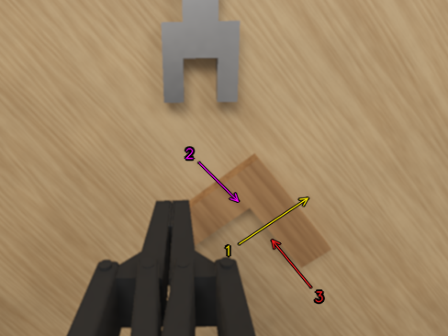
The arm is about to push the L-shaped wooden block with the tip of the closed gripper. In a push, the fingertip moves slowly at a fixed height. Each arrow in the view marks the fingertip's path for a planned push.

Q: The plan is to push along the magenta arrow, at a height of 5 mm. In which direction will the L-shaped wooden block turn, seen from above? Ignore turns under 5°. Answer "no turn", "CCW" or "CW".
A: no turn
